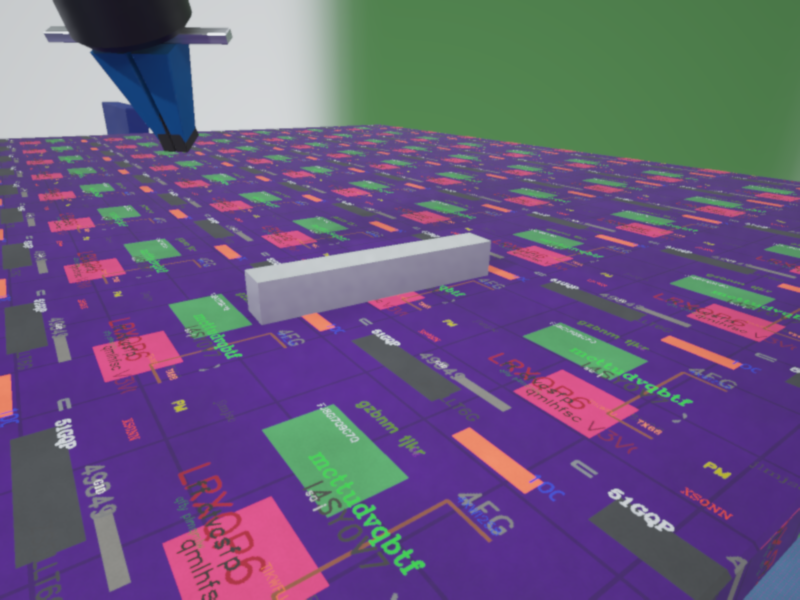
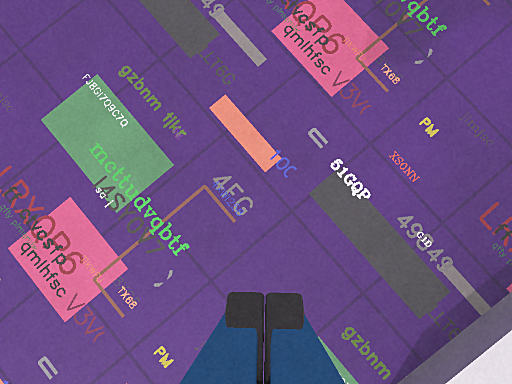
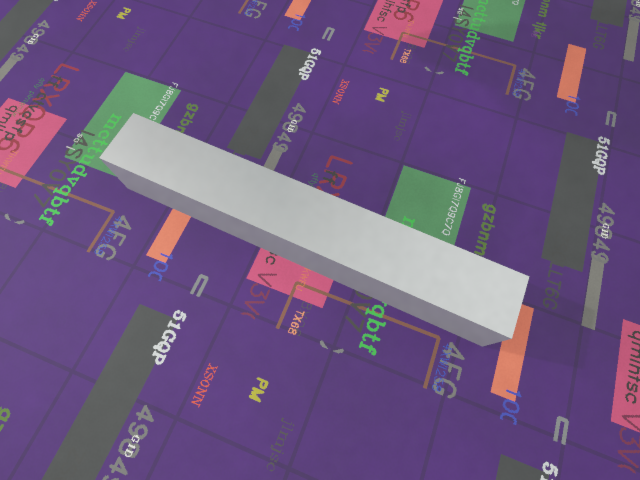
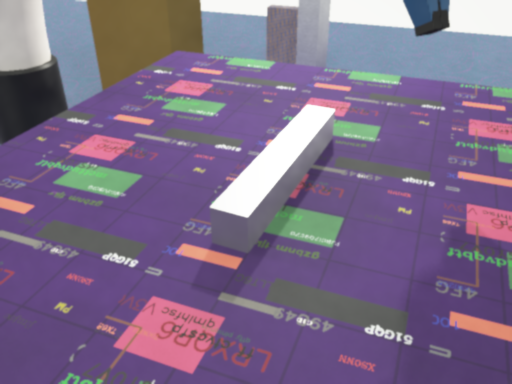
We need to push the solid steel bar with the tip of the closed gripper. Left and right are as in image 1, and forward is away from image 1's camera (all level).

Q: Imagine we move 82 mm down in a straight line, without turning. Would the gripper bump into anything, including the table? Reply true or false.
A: false
